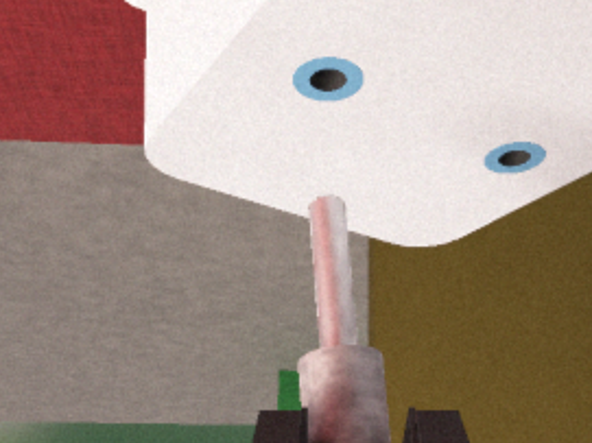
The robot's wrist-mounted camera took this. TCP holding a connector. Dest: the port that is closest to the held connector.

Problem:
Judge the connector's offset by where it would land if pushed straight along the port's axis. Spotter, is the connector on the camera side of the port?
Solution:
Yes
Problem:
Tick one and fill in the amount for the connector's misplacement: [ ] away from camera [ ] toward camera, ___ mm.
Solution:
Toward camera, 3 mm
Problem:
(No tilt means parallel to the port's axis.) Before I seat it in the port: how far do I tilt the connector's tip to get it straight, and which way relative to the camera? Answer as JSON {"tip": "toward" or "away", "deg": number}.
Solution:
{"tip": "toward", "deg": 4}
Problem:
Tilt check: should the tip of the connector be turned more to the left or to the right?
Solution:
right
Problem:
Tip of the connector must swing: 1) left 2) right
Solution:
2
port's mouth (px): (328, 80)
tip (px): (326, 201)
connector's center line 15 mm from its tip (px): (337, 333)
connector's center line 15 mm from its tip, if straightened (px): (326, 337)
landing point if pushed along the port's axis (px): (326, 62)
